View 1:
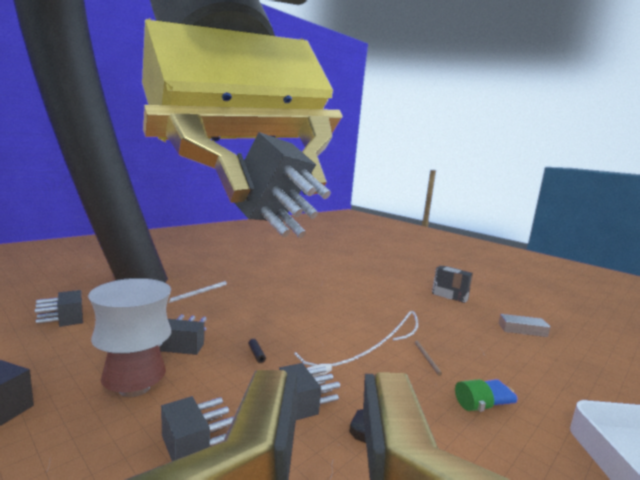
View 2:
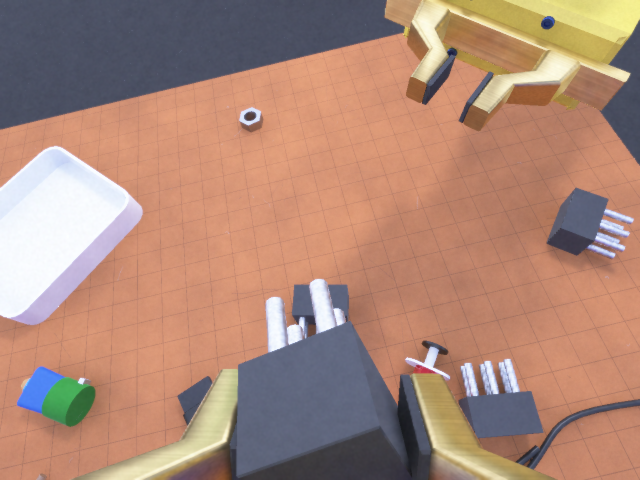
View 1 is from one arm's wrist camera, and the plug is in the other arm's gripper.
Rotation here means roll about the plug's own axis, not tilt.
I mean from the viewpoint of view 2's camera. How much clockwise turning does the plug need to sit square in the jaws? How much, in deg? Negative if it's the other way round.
+21.6

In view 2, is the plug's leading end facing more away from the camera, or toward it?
away
